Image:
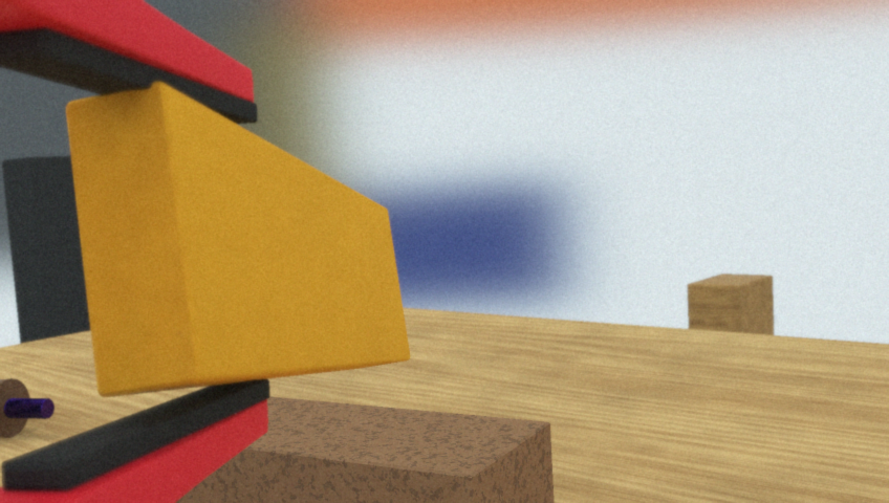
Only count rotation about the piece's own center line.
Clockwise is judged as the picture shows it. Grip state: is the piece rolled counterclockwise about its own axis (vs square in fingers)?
Yes
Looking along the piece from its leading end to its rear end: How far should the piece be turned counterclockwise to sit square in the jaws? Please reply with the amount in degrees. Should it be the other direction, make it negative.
7.9
